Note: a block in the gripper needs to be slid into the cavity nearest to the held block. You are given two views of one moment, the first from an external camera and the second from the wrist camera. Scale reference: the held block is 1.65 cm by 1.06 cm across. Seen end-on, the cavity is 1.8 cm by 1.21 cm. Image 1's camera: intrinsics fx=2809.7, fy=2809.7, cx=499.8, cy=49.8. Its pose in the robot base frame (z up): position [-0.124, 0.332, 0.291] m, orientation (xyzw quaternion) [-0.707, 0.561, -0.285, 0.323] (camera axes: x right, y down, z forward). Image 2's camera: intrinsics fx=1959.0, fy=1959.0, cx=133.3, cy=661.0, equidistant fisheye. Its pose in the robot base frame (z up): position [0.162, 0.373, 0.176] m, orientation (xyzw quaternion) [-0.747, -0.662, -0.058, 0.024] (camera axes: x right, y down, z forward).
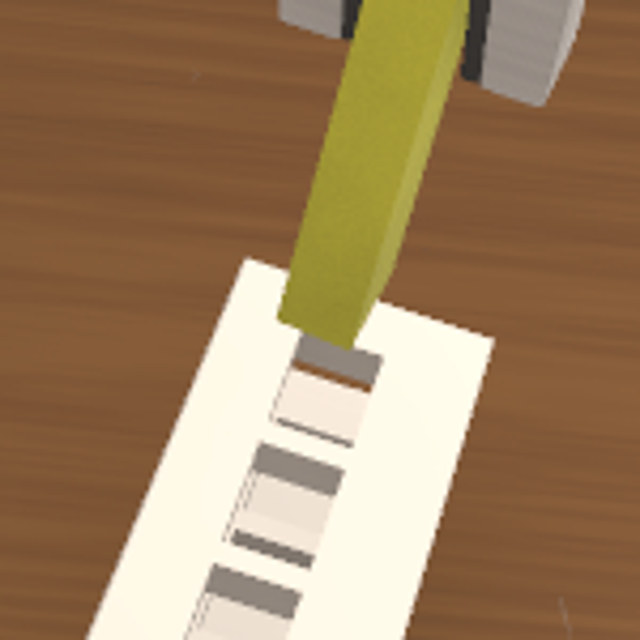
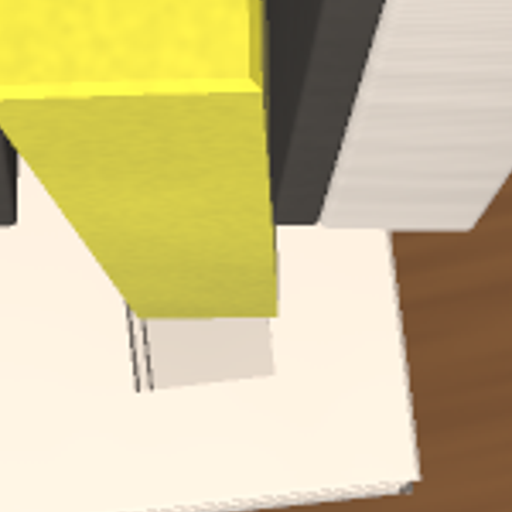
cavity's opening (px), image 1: x=326, y=388
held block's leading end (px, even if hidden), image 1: x=334, y=297
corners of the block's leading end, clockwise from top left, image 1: x=321, y=246, x=387, y=274, x=347, y=350, x=279, y=321
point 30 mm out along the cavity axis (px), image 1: x=371, y=238
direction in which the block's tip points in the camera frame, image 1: [-0.23, 0.73, 0.64]
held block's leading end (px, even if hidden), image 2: x=207, y=212
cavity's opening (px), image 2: x=193, y=280
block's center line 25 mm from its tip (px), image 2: x=189, y=148
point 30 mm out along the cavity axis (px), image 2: x=172, y=226
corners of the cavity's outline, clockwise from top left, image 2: x=111, y=188, x=250, y=170, x=275, y=375, x=135, y=392
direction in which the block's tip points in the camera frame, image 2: [0.08, -0.06, 0.99]
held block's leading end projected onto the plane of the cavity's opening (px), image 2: x=217, y=249
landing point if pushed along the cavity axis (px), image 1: x=305, y=395
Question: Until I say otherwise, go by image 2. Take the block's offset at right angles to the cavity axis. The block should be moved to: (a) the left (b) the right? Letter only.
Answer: a
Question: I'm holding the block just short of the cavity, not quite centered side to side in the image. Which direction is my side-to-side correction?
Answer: Leftward.
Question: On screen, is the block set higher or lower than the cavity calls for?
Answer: higher
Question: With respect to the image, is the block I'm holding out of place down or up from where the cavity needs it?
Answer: up
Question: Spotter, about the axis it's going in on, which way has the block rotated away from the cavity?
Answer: Clockwise
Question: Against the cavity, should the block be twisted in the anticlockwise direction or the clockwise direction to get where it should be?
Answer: anticlockwise
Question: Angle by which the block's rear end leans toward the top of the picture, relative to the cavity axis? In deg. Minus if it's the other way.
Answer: 0.1
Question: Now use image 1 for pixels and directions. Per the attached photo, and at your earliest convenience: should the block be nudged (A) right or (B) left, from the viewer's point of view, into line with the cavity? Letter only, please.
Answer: A
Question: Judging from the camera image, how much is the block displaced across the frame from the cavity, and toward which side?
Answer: 2 mm toward the left
